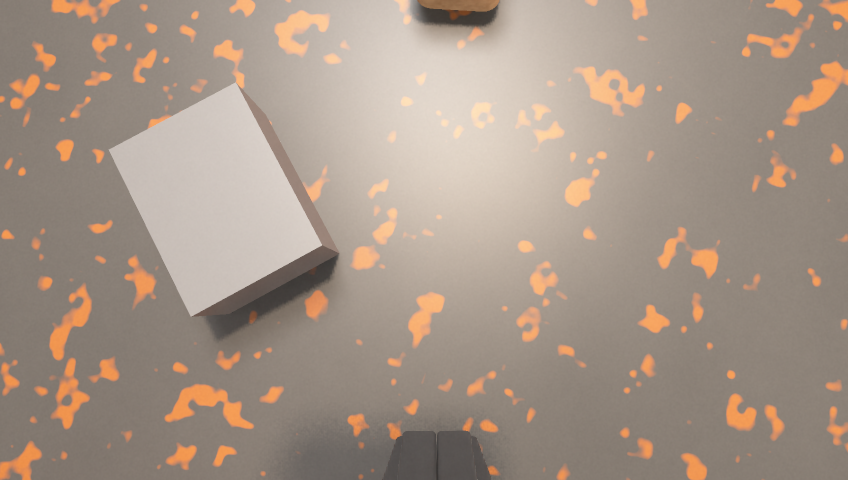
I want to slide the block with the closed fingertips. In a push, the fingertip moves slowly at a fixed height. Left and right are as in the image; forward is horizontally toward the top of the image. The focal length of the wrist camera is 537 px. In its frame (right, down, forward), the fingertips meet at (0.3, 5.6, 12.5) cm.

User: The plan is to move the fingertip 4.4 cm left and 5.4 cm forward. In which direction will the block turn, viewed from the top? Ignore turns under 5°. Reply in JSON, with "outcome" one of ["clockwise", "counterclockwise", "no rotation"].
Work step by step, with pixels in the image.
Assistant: The push goes from (436, 479) to (255, 246).
In the image, it goes mostly up.
The center of mass is at (232, 205). Projected to the push's height, it's at (226, 202).
The push's line passes through the center of mass.
Pushing up, through the center of mass, slides it with almost no turn.
Answer: {"outcome": "no rotation"}

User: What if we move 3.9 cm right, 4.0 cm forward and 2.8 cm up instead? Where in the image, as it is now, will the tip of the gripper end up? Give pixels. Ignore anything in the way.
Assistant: (646, 305)
